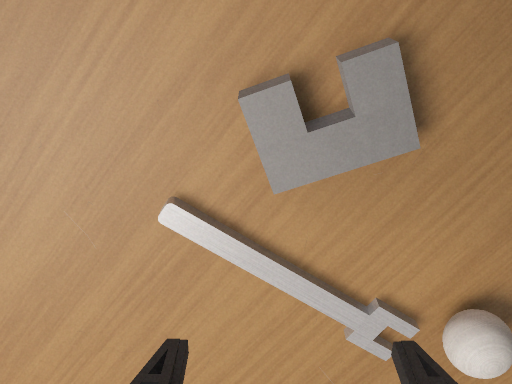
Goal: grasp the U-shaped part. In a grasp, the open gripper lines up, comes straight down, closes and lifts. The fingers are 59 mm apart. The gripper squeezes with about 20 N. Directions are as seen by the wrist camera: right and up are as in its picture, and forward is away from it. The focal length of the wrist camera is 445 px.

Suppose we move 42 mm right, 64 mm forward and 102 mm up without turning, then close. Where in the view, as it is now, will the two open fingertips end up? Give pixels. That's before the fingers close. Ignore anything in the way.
(307, 59) and (443, 60)

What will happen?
It's held firmly, and lifts cleanly.

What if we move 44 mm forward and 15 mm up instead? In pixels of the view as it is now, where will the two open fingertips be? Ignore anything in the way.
(205, 268) and (357, 270)

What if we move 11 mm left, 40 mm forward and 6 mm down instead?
(175, 326) and (330, 327)
